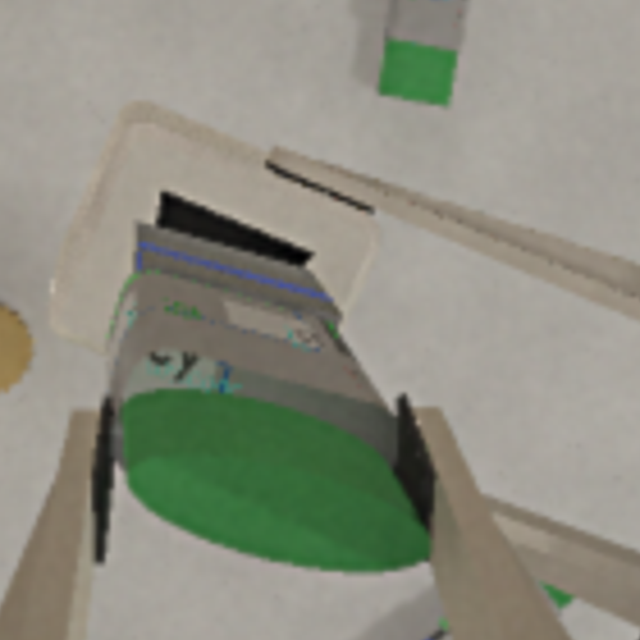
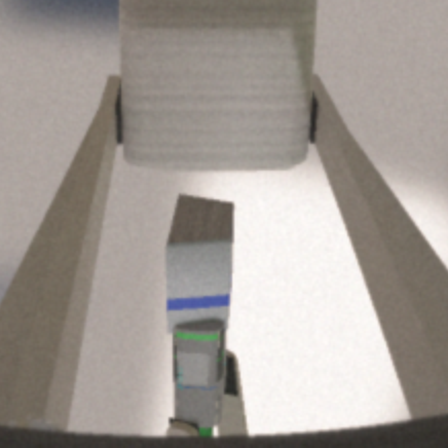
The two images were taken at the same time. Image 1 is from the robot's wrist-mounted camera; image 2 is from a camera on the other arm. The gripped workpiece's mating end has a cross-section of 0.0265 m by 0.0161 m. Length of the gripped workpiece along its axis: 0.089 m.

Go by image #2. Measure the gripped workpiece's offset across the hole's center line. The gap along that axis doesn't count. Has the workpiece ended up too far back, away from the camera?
Yes

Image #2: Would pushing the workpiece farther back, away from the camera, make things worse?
Yes

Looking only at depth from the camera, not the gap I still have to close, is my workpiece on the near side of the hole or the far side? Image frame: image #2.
It's on the far side.
